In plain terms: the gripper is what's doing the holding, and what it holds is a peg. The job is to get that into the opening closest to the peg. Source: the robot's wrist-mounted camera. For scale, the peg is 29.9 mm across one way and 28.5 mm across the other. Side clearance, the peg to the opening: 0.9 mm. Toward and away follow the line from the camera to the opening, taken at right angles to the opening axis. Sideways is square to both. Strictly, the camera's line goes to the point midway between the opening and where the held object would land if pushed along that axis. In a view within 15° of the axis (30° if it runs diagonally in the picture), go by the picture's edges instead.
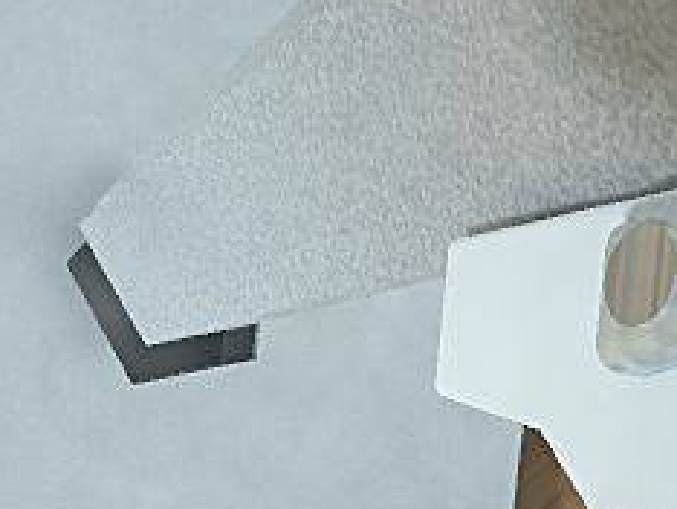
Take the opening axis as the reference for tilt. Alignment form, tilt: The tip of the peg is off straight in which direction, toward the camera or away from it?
The tip is off straight by 2° away from the camera.

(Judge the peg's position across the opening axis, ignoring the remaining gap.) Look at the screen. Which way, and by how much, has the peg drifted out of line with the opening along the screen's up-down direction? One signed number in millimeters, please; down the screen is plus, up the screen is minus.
-4.4 mm

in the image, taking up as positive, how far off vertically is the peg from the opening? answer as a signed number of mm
+4.4 mm

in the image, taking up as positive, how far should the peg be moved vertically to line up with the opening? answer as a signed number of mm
-4.4 mm
